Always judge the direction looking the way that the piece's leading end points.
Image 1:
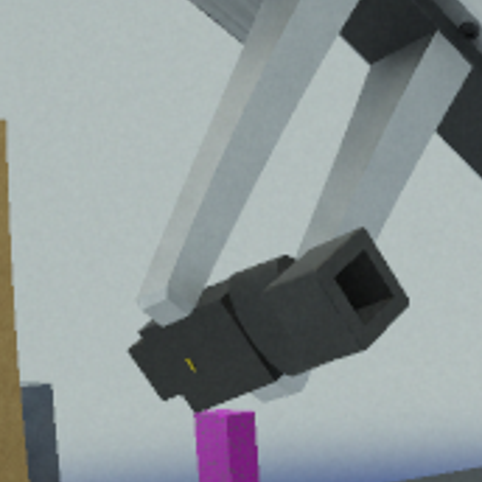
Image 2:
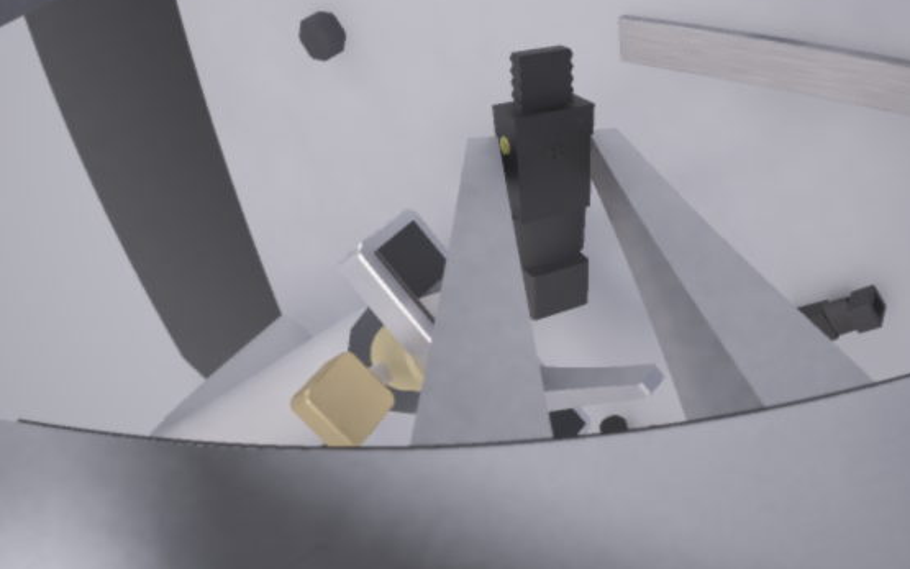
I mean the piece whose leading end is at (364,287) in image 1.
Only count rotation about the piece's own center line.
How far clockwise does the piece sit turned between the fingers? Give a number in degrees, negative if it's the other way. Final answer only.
-21.0
